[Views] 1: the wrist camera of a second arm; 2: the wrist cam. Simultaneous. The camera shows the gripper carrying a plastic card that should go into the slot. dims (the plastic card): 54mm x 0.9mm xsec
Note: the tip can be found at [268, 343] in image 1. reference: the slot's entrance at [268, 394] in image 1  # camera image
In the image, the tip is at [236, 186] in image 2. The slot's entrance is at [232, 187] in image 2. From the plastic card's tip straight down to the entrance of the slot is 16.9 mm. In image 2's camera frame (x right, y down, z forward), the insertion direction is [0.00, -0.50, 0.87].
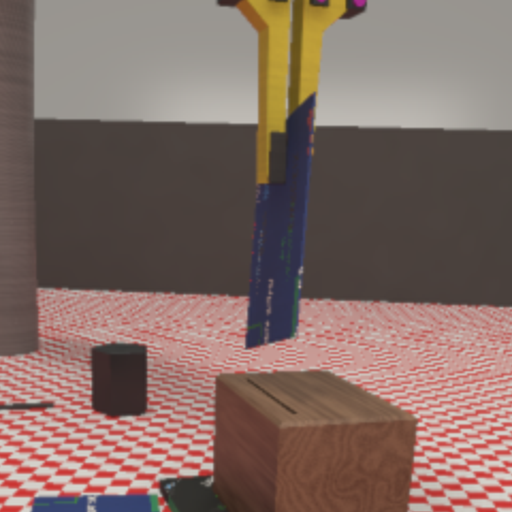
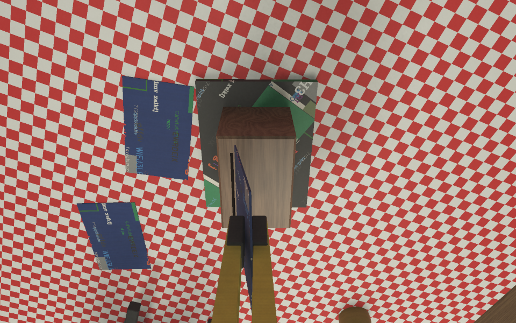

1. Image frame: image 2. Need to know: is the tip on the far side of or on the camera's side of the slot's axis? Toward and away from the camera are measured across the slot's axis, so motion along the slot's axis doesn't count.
Camera's side
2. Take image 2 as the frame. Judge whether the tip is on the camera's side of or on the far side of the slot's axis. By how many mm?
Camera's side, 13 mm
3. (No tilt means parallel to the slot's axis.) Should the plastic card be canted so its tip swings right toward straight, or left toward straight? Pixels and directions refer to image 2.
Right
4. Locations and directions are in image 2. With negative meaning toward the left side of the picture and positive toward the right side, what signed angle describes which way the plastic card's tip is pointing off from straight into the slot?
-5.6°
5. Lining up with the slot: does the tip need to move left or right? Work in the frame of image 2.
Left
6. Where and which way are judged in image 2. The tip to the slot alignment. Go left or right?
Left
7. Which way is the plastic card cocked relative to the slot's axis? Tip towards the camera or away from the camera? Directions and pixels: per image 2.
Away
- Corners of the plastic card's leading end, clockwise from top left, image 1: [245, 349], [293, 337], [295, 337], [247, 349]
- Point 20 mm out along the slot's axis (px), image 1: [271, 341]
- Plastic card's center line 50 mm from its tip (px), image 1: [278, 213]
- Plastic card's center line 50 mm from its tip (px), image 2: [243, 219]
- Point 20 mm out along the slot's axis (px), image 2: [230, 205]
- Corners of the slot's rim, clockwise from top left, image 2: [230, 153], [233, 153], [235, 218], [232, 218]
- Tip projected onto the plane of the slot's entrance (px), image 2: [237, 172]
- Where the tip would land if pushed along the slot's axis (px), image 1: [266, 386]
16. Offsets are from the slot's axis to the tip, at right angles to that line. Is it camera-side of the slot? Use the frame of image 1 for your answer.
No.
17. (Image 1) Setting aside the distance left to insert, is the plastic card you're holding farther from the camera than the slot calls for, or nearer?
Farther
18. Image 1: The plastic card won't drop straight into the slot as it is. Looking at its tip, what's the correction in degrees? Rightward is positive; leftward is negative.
+1.7°
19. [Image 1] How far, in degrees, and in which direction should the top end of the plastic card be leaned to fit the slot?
1.7° to the left
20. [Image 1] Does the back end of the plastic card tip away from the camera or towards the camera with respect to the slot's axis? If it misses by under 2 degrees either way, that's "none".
Away
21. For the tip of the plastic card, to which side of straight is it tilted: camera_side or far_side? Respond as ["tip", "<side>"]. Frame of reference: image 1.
["tip", "camera_side"]
